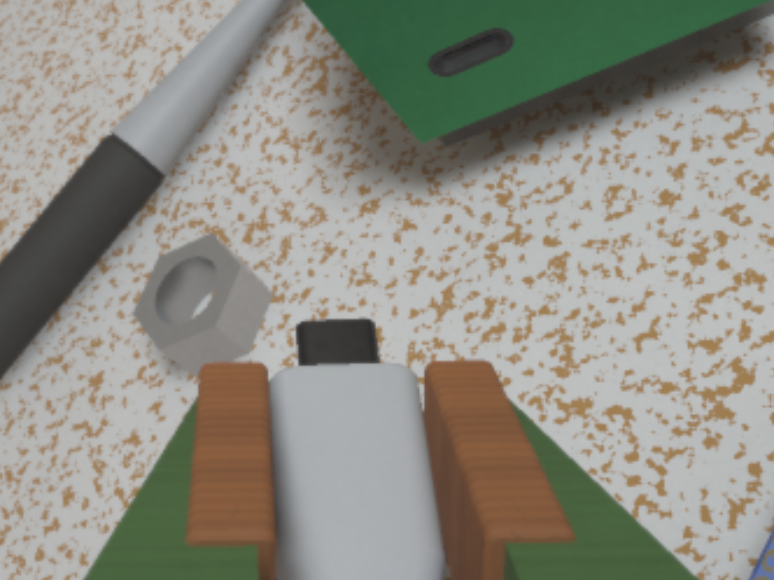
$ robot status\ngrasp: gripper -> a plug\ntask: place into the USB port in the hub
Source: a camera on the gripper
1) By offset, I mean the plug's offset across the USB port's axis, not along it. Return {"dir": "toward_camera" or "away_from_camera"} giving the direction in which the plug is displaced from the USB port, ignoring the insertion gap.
{"dir": "away_from_camera"}
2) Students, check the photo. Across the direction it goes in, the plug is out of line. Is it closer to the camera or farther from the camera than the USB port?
Farther
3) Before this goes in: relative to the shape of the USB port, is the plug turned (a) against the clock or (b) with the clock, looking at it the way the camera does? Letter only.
b
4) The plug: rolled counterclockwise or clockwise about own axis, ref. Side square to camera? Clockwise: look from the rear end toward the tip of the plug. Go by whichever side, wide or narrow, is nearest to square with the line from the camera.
clockwise
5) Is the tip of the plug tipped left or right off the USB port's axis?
left
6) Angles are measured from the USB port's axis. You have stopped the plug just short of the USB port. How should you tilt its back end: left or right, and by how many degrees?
Left, 2°
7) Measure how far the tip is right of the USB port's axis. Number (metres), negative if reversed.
-0.0181
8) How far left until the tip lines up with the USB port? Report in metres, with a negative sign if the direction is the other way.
-0.0181
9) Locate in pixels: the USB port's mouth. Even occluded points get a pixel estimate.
[470, 52]
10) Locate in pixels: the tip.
[335, 324]
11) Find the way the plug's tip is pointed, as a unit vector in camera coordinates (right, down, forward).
[-0.04, -0.74, 0.67]
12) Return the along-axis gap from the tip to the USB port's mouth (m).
0.0321 m
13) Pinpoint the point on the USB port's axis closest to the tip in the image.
[511, 280]
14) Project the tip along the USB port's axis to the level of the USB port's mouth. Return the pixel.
[320, 100]
